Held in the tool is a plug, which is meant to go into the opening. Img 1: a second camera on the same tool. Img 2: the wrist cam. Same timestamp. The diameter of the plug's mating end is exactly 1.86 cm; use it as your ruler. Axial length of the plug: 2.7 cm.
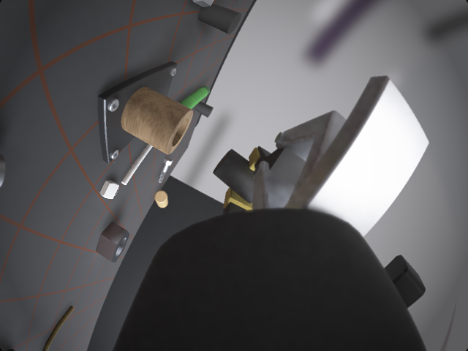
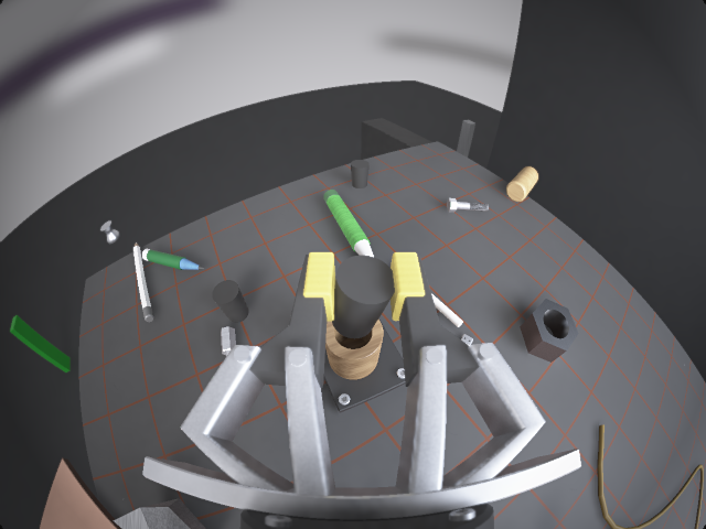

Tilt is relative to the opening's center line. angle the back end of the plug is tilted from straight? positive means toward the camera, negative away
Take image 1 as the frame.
-2.9°
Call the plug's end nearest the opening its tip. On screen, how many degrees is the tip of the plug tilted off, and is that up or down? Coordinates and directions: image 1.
9.3°, up
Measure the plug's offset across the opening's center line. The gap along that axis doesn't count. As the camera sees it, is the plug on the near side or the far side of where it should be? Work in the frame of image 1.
the near side
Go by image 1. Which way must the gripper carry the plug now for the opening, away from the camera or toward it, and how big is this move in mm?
Away from the camera, 9 mm.
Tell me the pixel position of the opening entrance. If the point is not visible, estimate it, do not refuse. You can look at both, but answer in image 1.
x=180, y=132
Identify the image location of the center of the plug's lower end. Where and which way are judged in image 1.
x=222, y=160
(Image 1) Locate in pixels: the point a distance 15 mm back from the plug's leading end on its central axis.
x=242, y=177
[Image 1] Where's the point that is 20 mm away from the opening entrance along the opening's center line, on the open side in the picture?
x=209, y=148
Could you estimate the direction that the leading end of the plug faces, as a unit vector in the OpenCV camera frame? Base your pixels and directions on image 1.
[-0.77, -0.60, -0.22]
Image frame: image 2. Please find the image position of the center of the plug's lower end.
x=352, y=319
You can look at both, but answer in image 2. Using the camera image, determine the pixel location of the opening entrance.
x=353, y=331
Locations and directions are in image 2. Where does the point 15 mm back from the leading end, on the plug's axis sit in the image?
x=360, y=298
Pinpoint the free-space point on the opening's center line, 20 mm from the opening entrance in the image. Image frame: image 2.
x=353, y=311
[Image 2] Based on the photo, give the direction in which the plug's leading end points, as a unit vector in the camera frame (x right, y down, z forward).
[-0.17, 0.64, 0.75]
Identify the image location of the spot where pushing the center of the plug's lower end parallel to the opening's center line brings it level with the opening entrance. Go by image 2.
x=352, y=348
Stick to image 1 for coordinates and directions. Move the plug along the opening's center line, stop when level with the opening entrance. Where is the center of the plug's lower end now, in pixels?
x=175, y=135
